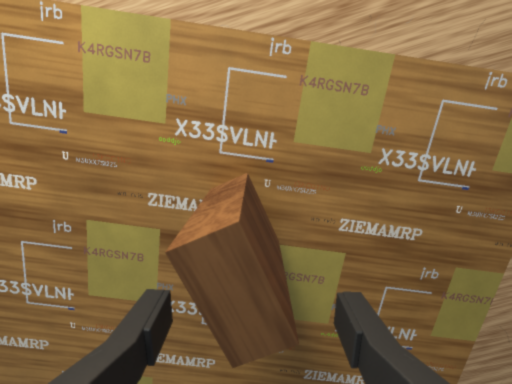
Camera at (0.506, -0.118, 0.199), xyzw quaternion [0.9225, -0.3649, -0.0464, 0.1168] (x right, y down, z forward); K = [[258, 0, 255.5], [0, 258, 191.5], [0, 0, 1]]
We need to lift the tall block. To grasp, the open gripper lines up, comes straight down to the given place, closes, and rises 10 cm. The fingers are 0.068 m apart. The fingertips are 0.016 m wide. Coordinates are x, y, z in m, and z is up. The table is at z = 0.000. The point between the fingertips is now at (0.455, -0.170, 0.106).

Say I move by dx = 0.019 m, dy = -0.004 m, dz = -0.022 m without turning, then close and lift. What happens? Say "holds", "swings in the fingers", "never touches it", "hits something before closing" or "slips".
hits something before closing

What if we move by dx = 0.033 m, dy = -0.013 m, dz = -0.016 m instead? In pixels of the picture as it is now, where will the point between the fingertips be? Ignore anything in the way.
(323, 258)

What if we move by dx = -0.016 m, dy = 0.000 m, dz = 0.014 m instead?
(222, 357)

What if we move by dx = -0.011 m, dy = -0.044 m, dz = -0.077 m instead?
(284, 281)

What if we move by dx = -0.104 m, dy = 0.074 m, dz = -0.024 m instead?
(12, 303)
